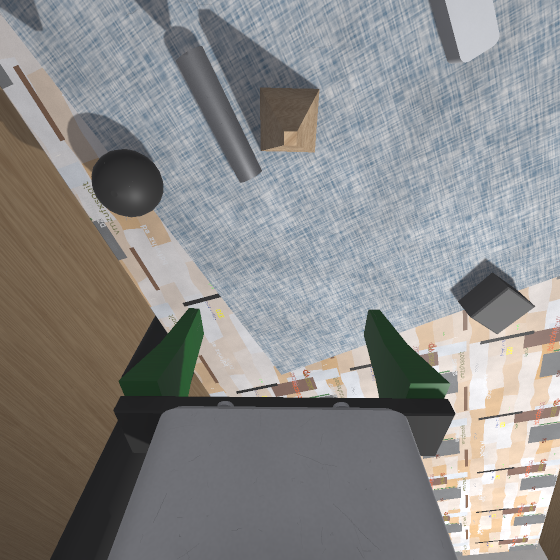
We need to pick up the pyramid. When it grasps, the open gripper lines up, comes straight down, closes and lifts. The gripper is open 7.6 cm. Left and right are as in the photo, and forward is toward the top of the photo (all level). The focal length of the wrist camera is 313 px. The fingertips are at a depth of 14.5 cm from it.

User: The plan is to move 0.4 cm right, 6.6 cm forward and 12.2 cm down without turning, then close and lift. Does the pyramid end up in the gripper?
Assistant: Yes

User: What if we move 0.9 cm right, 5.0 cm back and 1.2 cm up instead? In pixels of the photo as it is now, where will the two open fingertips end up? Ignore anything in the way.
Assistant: (226, 410) and (373, 412)

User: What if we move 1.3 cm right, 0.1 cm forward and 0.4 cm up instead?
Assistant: (228, 325) and (396, 326)
